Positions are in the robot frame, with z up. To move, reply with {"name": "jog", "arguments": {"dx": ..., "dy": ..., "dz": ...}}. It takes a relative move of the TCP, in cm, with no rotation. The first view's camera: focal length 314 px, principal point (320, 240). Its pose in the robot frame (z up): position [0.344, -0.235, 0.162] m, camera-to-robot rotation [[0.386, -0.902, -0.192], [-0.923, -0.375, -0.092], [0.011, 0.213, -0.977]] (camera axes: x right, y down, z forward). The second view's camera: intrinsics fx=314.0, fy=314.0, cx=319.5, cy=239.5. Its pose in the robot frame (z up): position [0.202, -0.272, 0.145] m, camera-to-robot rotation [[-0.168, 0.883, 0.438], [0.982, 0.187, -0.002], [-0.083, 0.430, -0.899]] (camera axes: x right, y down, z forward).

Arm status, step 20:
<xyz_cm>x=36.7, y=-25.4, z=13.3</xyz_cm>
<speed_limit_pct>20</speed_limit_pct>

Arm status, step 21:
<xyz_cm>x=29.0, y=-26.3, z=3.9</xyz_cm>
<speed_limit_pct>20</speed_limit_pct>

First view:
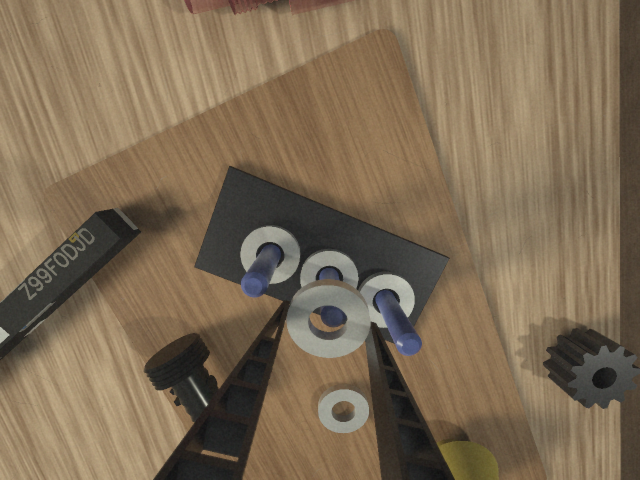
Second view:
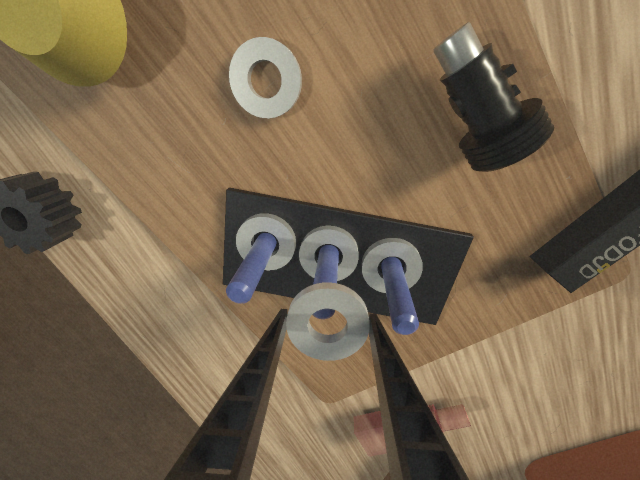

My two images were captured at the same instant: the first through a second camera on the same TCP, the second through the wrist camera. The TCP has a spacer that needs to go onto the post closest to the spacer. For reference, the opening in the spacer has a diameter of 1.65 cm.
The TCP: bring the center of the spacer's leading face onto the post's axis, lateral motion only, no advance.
{"name": "jog", "arguments": {"dx": -0.1, "dy": -0.3, "dz": 0.0}}
